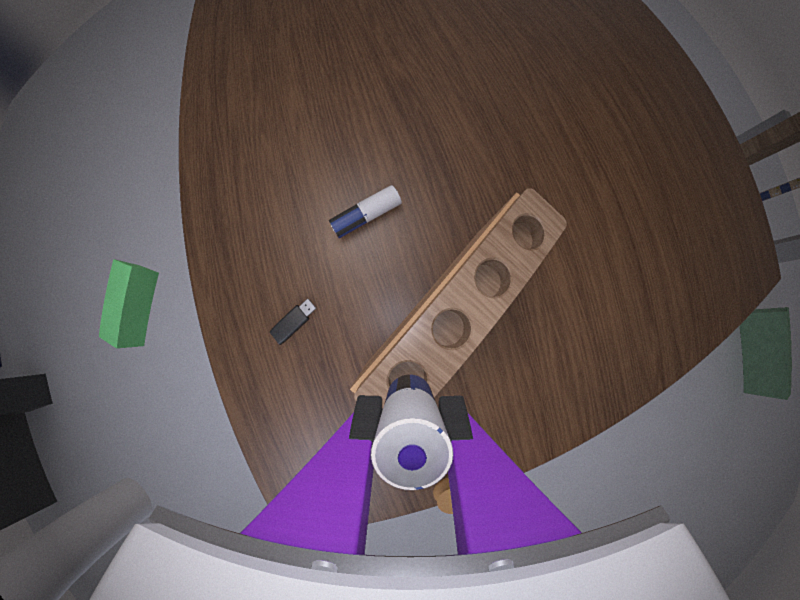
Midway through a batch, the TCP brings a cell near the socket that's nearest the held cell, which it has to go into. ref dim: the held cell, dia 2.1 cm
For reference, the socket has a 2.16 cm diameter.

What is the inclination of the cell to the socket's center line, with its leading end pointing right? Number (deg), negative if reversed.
+2
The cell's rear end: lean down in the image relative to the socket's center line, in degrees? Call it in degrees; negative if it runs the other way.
-1
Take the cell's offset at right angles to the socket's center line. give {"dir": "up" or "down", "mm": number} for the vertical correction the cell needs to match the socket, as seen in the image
{"dir": "up", "mm": 2.1}
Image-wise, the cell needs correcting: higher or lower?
Higher
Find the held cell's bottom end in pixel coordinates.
(409,396)
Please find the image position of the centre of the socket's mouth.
(408,381)
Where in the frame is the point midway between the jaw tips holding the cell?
(410,409)
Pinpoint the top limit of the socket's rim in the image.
(408,361)
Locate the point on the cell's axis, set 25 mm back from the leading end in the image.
(410,410)
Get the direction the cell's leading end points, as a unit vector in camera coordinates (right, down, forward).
[0.00, 0.09, 1.00]
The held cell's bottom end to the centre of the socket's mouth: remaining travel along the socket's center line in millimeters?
Hard to tell when looking along the axis: roughly 15 to 33 mm. A side view would settle it.
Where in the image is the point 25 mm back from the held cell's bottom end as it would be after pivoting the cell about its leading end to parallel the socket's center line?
(412,411)
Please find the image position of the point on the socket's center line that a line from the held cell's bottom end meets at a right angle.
(410,391)
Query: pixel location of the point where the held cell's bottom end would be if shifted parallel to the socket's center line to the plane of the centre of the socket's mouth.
(407,384)
